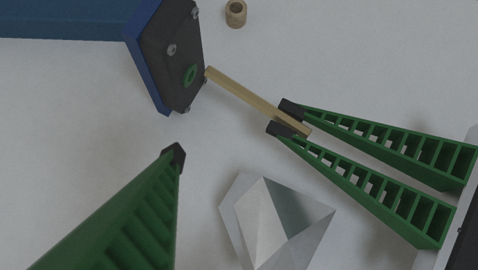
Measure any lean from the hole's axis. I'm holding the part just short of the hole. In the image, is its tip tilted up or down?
Up
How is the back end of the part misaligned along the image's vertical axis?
Tilted down
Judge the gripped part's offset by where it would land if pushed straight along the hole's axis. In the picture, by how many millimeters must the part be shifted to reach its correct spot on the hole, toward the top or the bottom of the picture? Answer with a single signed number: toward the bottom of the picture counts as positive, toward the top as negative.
+8 mm
